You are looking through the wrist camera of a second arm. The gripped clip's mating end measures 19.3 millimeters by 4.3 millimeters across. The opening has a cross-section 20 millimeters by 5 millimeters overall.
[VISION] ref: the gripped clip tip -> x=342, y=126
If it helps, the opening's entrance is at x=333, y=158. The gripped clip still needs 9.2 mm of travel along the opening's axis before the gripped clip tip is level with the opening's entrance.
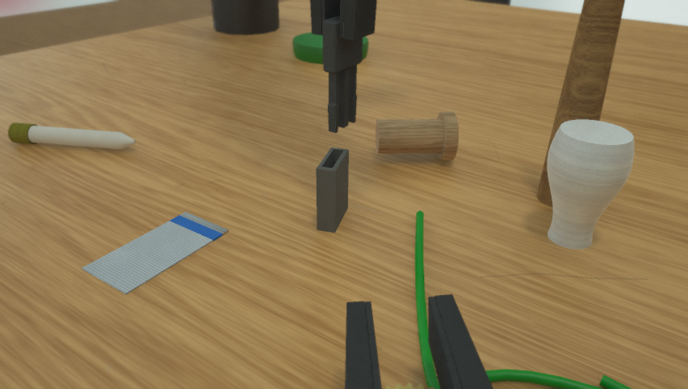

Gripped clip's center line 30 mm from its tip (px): x=343, y=63
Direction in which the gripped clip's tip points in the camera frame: [-0.01, 0.88, 0.48]
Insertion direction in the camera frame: [-0.01, 0.88, 0.48]
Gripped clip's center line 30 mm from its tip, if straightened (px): x=343, y=63
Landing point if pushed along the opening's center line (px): x=342, y=144
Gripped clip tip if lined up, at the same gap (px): x=333, y=139
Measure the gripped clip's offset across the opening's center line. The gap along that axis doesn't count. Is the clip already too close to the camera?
No
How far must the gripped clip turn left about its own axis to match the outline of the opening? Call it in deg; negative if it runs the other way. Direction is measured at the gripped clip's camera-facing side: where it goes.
-18
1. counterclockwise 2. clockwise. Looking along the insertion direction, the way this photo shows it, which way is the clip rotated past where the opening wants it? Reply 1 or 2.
2
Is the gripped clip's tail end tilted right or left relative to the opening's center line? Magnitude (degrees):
0°
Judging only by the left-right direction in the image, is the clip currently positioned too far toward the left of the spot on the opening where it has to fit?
No
